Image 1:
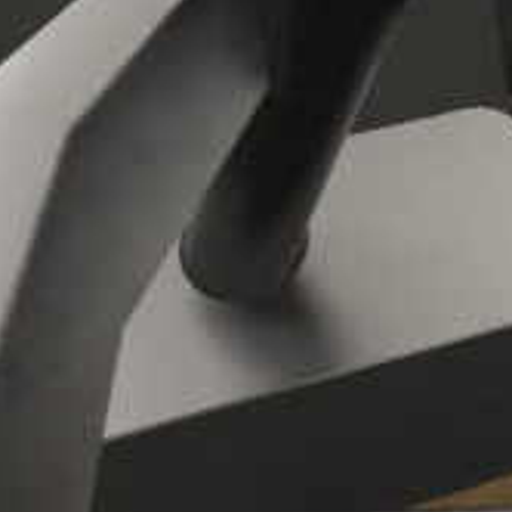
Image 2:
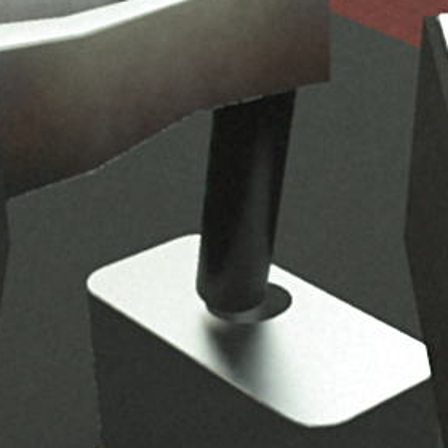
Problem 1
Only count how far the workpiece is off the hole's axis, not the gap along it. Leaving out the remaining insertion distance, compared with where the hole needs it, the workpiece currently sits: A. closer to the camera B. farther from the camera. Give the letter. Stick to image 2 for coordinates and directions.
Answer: A
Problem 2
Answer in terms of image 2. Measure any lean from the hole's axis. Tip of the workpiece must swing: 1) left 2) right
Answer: 2
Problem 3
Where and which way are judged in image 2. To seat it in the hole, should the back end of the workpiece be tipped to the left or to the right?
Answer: left
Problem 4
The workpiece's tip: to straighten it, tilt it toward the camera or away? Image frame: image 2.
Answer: Toward, by 16°.
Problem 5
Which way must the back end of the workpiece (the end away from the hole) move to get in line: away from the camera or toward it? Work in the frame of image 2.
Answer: Away from the camera
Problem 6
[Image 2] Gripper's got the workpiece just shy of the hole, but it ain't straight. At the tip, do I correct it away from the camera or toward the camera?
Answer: Toward
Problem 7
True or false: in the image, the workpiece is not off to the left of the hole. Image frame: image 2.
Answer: False
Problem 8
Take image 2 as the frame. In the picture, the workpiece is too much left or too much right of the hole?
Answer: Too much left
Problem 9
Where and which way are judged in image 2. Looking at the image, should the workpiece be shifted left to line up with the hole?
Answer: No
